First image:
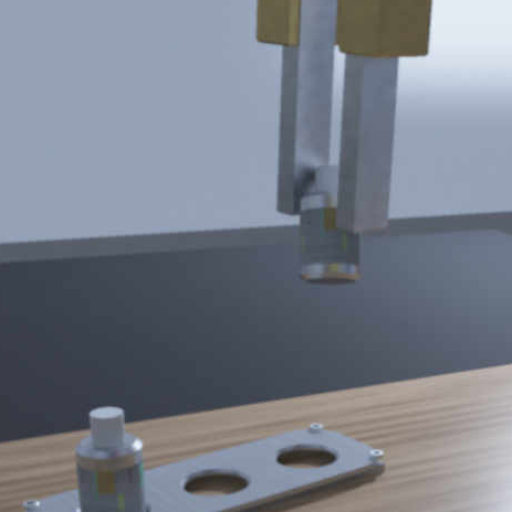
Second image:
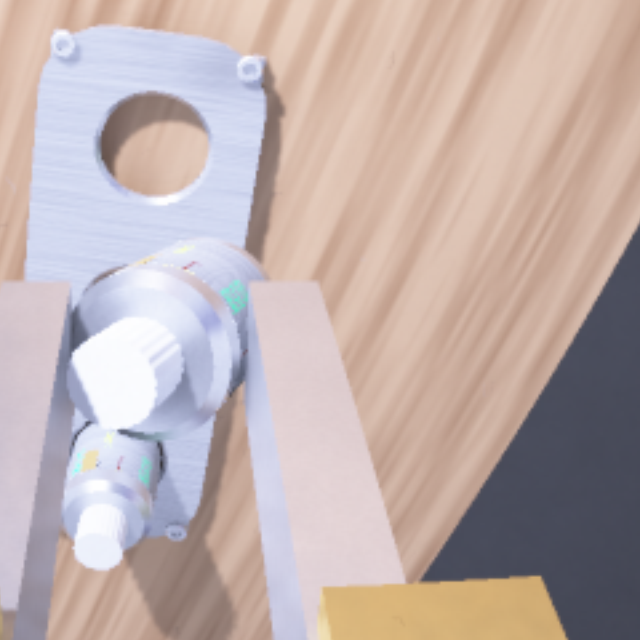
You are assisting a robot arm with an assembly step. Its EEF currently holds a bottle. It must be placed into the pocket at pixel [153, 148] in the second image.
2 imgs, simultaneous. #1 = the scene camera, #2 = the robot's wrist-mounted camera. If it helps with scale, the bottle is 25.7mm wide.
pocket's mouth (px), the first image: [306, 455]
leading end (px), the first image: [330, 281]
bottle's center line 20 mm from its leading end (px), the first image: [330, 234]
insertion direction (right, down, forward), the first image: [0.01, 0.96, 0.28]
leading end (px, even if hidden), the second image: [209, 308]
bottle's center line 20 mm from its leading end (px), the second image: [175, 334]
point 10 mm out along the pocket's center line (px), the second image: [150, 162]
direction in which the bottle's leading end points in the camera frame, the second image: [0.32, -0.19, 0.93]
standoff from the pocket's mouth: 0.083 m
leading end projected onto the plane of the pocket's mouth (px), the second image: [222, 152]
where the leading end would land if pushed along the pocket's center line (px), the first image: [332, 466]
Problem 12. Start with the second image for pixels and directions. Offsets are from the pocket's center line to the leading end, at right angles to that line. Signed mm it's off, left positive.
-17 mm
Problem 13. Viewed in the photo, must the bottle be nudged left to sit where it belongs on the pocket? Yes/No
Yes
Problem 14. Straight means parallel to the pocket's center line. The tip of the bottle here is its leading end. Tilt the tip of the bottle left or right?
Left
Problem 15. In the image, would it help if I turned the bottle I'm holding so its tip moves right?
No
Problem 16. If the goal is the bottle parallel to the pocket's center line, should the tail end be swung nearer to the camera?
no
